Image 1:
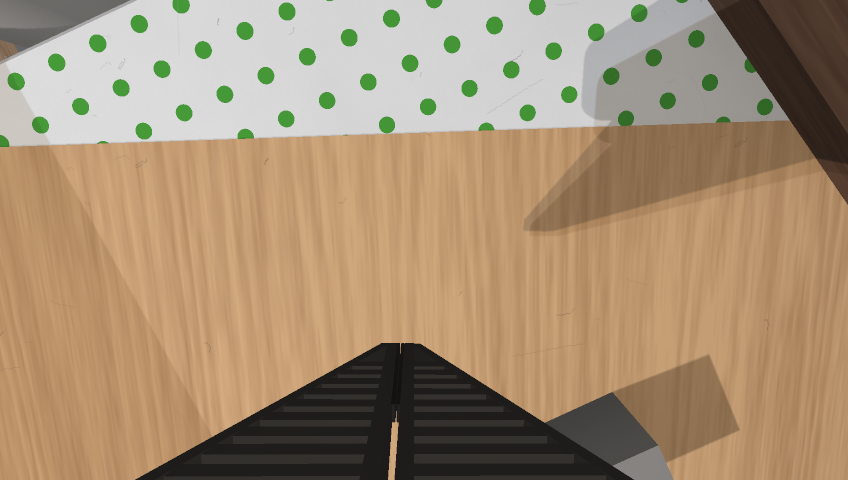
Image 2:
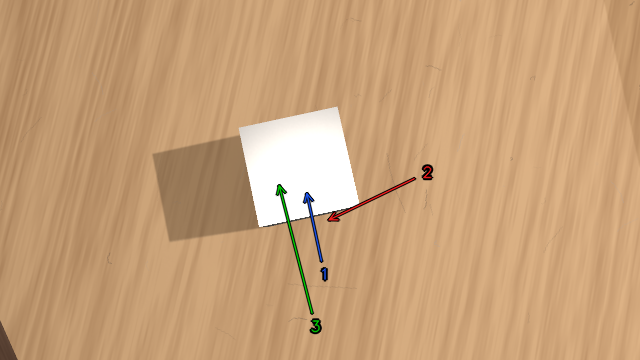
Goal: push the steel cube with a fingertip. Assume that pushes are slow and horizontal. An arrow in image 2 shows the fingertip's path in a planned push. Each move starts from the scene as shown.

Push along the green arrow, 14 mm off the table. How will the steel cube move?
It slides, and turns clockwise by about 30° (seen from above).

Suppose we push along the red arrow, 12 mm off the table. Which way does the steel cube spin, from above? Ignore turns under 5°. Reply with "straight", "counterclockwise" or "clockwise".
clockwise
